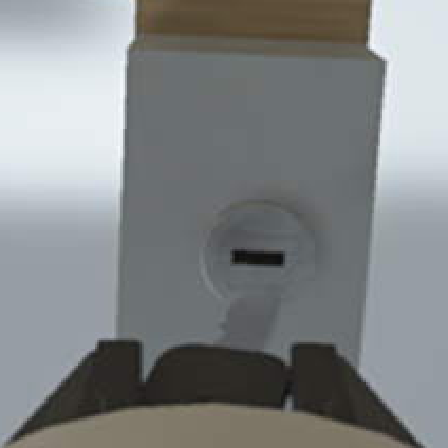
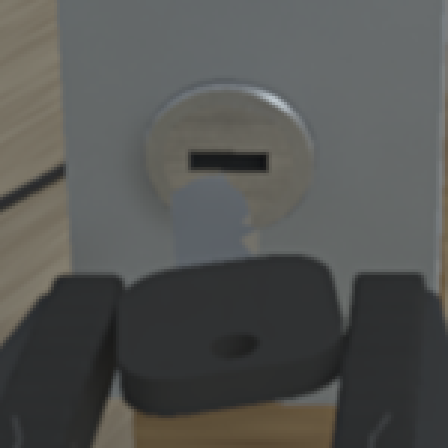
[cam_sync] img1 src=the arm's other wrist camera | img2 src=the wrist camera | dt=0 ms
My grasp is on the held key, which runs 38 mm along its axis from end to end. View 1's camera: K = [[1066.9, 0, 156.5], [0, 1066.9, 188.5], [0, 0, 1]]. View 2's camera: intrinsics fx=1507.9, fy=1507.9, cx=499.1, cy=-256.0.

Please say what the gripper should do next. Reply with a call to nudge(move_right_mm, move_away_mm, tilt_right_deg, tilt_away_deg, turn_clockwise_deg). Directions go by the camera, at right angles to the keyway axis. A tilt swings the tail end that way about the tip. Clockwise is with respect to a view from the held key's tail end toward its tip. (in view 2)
nudge(0.9, 2.9, -10, 13, 3)
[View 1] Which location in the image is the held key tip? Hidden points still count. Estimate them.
(259, 294)
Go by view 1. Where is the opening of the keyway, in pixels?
(258, 258)
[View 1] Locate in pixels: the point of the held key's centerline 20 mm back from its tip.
(230, 358)
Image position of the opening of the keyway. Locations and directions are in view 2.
(228, 161)
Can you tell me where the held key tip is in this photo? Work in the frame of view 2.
(212, 186)
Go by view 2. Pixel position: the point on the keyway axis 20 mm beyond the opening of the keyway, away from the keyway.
(194, 277)
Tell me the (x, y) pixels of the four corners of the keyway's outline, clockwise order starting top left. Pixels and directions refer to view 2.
(188, 149), (268, 152), (268, 173), (188, 171)
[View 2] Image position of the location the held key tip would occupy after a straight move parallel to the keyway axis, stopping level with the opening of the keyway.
(227, 137)
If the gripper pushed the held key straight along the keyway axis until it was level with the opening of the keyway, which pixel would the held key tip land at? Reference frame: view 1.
(257, 275)
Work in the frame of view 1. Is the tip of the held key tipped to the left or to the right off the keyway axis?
Right
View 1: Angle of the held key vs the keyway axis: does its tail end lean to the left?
Yes
